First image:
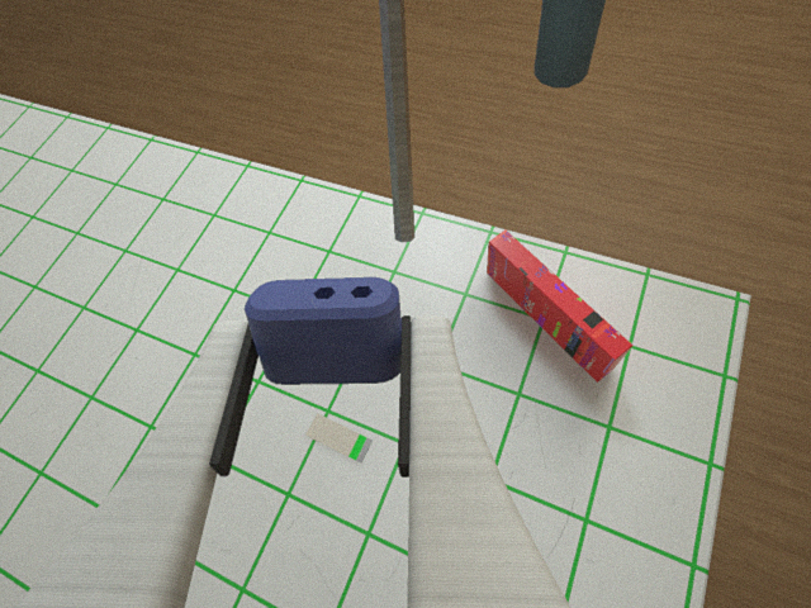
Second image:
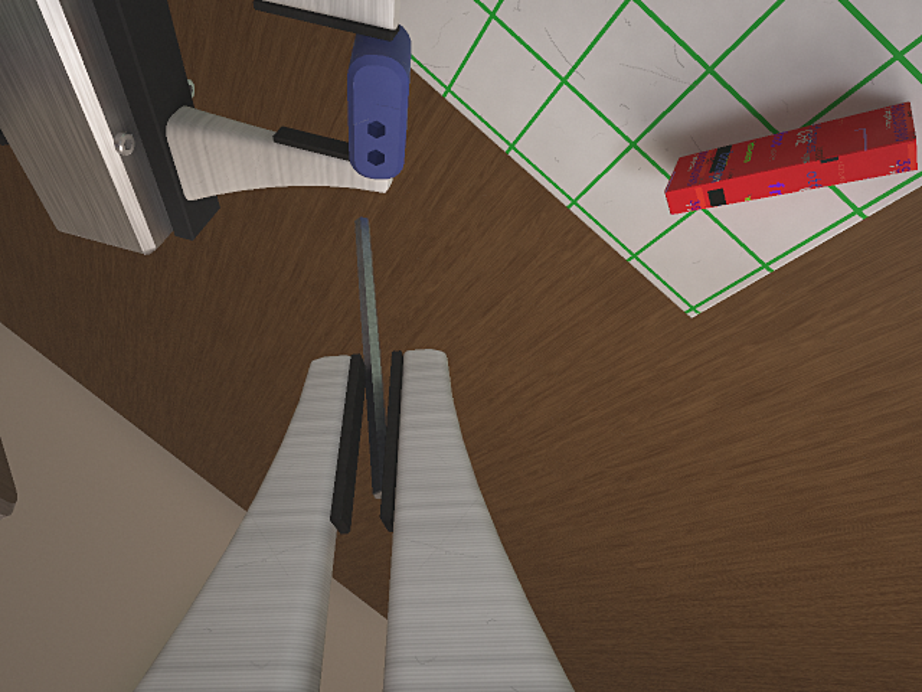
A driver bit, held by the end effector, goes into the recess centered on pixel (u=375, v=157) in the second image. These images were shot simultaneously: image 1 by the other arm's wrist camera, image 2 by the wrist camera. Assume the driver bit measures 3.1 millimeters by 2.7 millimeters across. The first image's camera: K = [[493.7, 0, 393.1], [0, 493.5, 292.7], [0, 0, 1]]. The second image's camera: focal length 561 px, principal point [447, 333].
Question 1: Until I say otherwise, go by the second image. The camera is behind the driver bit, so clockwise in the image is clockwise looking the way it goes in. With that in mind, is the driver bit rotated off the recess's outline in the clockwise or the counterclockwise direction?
It's rotated off in the counterclockwise direction.
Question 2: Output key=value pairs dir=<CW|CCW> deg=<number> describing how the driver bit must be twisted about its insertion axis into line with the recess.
dir=CW deg=13
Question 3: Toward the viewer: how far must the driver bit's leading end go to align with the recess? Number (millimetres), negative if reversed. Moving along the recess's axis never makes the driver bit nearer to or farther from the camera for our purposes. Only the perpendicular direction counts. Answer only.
8.2
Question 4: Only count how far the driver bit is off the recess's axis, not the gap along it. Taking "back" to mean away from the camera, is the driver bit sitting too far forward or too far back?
too far back
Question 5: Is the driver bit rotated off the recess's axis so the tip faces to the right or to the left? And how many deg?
left, 8°
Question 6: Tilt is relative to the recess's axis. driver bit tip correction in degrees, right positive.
8
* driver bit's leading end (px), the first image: [405, 239]
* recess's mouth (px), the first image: [361, 291]
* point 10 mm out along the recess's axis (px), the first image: [354, 239]
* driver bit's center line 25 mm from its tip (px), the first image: [394, 55]
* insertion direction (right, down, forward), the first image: [0.07, 0.81, 0.58]
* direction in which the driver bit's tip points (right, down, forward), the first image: [0.06, 0.89, 0.46]
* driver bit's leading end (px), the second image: [362, 221]
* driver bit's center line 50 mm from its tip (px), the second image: [379, 444]
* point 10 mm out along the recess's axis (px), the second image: [372, 188]
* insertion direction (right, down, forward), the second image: [0.00, -0.78, 0.62]
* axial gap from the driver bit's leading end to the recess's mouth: 10.7 mm
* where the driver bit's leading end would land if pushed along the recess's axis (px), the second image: [366, 189]
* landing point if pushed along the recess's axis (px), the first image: [409, 297]
